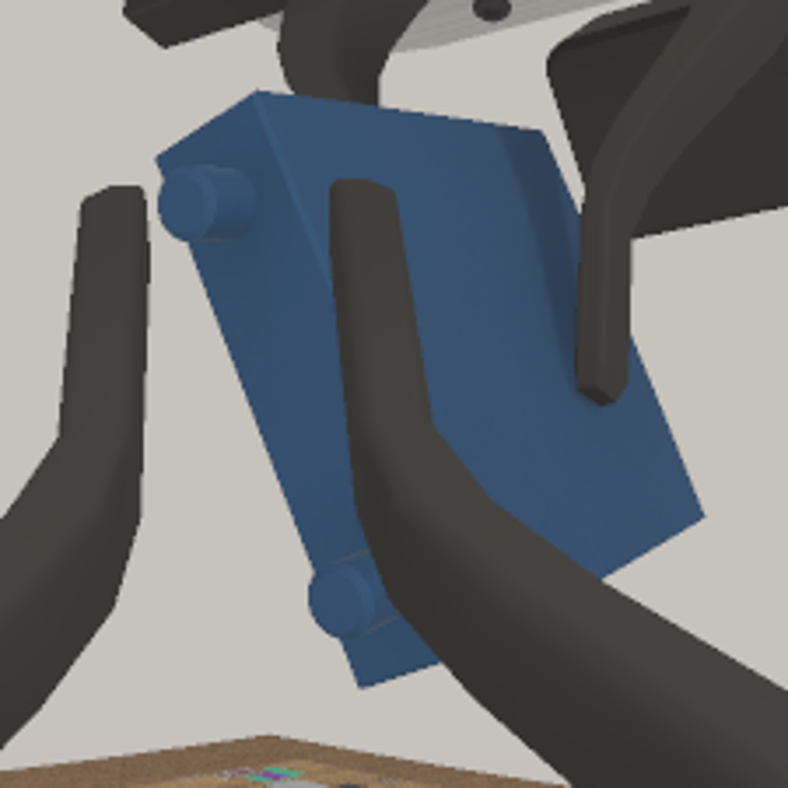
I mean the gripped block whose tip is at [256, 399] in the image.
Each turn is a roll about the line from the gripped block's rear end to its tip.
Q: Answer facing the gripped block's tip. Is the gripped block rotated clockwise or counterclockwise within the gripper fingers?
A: counterclockwise
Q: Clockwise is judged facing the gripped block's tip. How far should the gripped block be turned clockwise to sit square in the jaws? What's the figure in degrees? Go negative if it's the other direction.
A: 16
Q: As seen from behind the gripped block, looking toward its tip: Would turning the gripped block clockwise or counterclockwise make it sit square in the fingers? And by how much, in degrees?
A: 16° counterclockwise
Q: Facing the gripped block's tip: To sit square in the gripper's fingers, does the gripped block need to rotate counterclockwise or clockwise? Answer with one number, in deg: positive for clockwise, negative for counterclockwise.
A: 16
